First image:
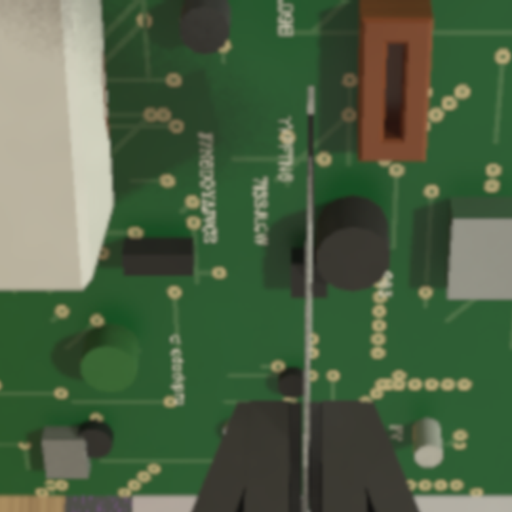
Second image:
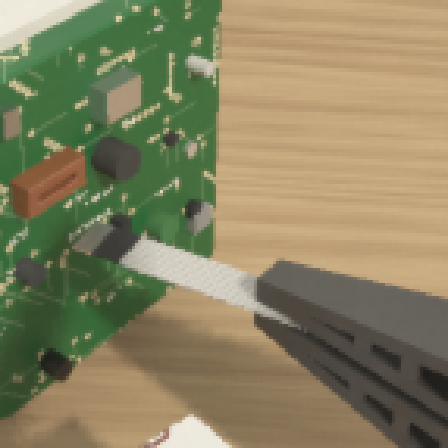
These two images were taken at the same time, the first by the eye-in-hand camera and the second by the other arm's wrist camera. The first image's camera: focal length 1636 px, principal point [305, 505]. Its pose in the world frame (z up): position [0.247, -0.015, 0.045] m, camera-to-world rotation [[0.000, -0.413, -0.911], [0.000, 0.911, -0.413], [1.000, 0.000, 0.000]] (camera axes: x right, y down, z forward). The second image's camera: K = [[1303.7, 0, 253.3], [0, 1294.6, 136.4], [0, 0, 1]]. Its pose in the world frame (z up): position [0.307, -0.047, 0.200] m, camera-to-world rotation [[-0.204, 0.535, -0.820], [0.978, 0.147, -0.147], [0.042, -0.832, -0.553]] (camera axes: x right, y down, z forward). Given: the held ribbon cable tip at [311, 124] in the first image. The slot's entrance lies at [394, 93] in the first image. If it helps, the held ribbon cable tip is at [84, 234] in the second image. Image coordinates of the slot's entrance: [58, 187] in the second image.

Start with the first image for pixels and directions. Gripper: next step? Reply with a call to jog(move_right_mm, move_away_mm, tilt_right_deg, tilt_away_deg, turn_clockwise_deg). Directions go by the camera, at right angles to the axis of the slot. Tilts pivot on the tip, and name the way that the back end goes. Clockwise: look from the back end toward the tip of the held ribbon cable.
jog(8.1, 0.5, 1, -11, 0)
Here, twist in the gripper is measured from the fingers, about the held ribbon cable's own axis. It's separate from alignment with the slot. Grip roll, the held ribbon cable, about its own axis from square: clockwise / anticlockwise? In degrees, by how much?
0°
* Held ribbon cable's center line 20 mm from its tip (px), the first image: [309, 272]
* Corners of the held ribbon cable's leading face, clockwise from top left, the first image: [308, 86], [314, 86], [314, 160], [308, 160]
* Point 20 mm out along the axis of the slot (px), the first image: [403, 198]
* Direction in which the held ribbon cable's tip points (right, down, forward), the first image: [0.01, -0.79, 0.61]
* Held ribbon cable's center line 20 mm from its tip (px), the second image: [178, 266]
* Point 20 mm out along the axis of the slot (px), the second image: [139, 229]
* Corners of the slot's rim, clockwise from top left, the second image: [39, 196], [77, 171], [77, 179], [39, 204]
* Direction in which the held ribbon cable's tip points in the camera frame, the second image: [-0.90, -0.28, 0.33]
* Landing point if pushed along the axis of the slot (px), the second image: [60, 221]
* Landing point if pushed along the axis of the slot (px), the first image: [311, 93]
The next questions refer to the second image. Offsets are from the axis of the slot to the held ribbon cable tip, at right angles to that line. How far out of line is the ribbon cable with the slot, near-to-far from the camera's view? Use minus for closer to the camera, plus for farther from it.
+6 mm
